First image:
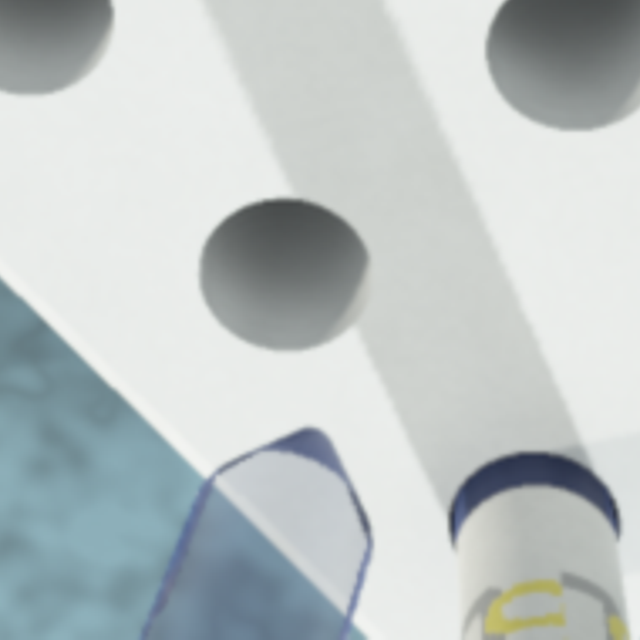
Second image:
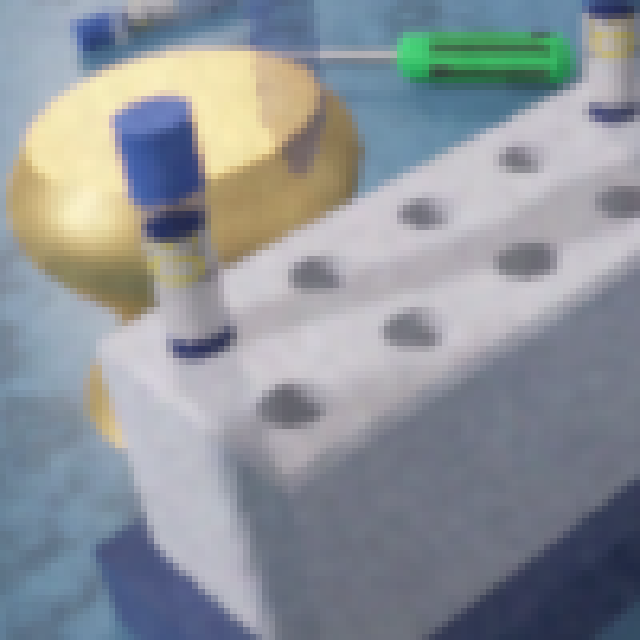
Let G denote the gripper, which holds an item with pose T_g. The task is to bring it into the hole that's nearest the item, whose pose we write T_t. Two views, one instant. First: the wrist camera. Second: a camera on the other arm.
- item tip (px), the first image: (312, 445)
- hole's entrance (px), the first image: (285, 275)
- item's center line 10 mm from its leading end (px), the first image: (276, 546)
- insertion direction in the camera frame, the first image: [0.12, -0.33, 0.94]
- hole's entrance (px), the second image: (320, 272)
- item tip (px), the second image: (301, 172)
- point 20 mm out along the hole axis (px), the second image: (301, 158)
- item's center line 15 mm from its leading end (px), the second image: (288, 73)
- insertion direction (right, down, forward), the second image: [0.06, 0.81, 0.59]
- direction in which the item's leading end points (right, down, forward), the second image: [0.07, 0.90, 0.44]
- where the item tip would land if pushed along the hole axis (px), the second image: (319, 278)
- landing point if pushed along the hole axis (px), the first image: (314, 278)

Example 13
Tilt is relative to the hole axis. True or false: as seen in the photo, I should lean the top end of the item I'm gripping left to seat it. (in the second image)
True

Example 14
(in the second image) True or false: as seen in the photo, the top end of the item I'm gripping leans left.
False

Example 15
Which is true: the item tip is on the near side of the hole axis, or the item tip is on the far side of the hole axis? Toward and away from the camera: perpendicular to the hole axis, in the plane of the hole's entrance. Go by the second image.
near side

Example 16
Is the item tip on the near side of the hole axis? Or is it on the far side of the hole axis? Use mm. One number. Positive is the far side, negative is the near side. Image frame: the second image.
-1.7

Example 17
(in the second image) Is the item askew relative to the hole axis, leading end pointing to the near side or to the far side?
near side

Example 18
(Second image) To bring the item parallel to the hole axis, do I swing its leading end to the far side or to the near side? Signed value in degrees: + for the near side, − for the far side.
-10

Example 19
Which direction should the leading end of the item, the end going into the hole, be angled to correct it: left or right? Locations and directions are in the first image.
left
